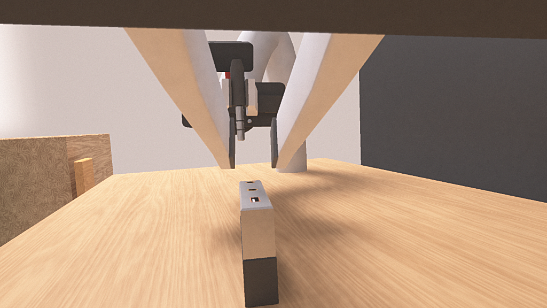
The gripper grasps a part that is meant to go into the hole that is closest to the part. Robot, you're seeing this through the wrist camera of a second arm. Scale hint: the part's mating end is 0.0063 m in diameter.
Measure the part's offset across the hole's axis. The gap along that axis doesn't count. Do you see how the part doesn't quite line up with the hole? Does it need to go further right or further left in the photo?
It needs to go further right.
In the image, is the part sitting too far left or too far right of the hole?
Left
